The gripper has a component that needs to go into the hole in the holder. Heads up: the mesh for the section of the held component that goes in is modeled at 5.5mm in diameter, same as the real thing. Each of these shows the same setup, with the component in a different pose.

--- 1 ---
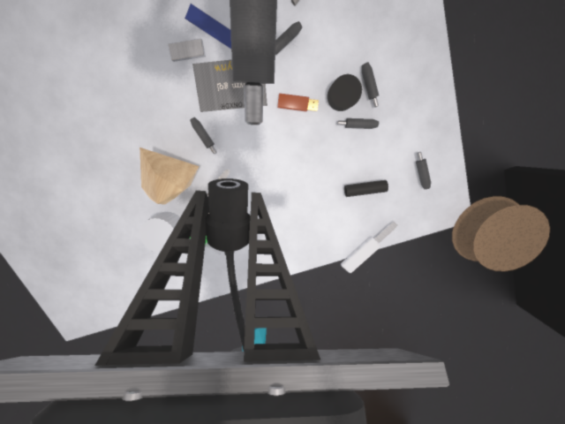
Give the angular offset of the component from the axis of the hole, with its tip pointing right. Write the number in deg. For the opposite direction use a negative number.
2
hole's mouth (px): (228, 184)

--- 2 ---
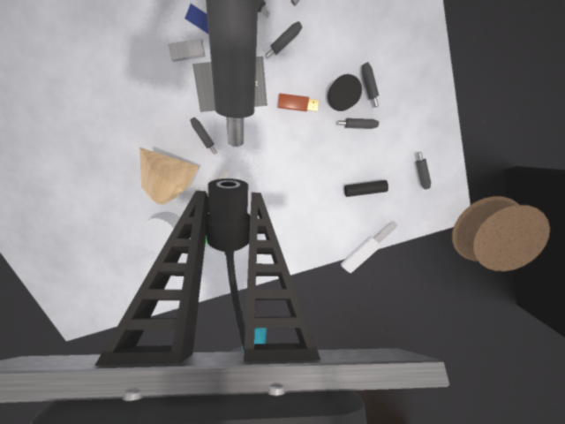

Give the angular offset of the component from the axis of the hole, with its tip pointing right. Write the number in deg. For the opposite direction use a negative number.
2
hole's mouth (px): (228, 184)

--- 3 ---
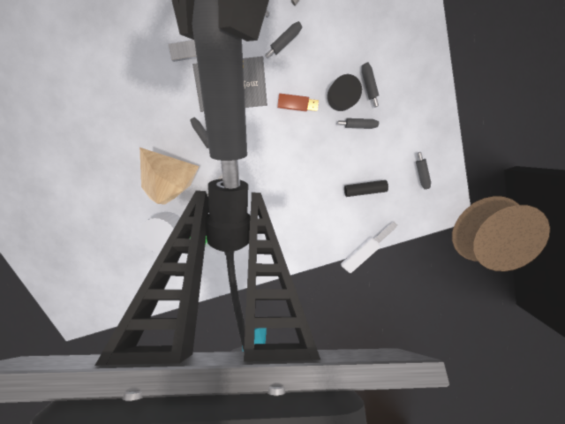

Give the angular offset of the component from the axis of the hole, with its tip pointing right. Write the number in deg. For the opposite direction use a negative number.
4
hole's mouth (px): (228, 184)

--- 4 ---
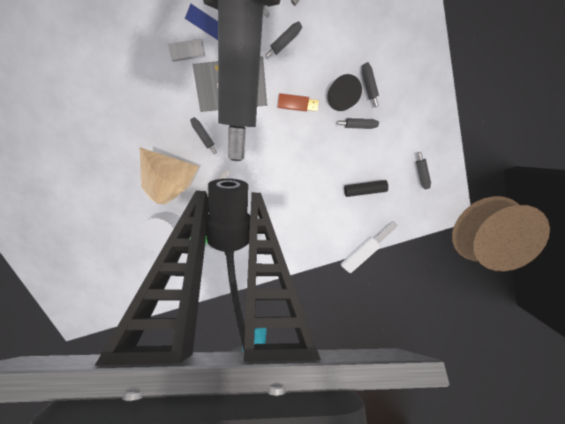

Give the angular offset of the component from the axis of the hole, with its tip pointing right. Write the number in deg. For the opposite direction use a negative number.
-2
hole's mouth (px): (228, 184)

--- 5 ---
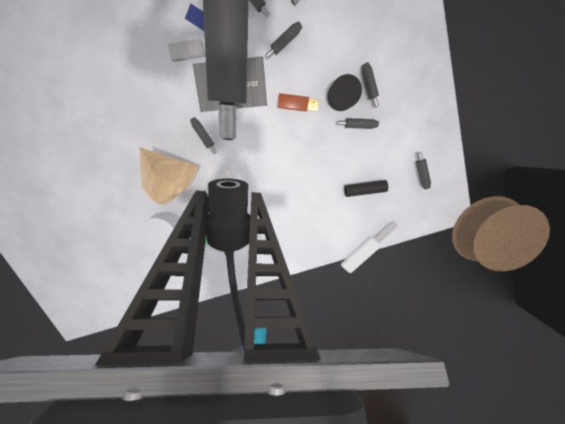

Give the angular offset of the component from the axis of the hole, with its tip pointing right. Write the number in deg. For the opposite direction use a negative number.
0
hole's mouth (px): (228, 184)

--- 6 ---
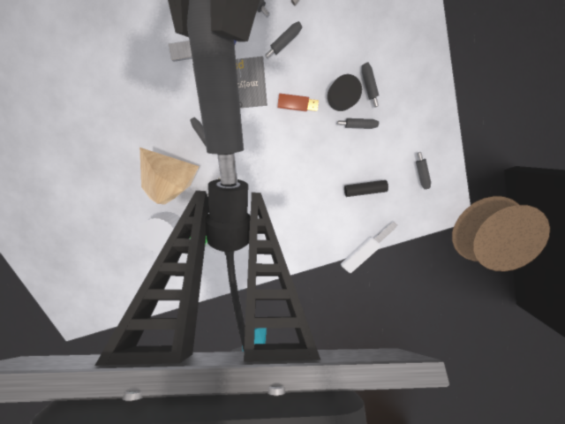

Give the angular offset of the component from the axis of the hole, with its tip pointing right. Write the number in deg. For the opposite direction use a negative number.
6
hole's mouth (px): (228, 184)
